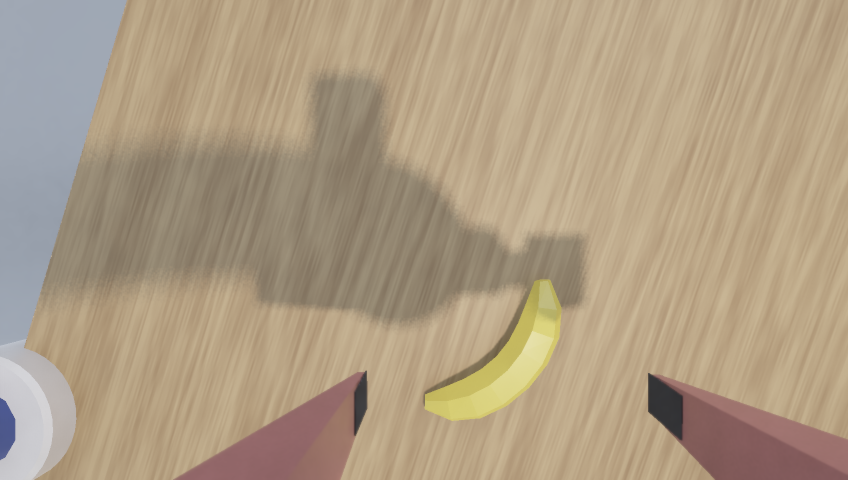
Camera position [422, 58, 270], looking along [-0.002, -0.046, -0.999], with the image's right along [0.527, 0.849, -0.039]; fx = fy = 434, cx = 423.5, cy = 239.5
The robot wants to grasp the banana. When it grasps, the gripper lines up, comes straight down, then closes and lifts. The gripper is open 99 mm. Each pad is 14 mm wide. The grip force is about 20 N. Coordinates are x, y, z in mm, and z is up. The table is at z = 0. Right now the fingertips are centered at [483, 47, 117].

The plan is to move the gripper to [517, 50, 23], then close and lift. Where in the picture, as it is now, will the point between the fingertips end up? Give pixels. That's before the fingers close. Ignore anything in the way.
[517, 377]

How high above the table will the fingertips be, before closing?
23 mm

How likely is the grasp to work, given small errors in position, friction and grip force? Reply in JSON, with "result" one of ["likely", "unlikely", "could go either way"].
{"result": "unlikely"}

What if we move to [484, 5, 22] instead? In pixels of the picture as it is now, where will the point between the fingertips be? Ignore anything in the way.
[419, 369]

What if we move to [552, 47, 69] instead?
[568, 479]

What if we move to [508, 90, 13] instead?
[563, 325]
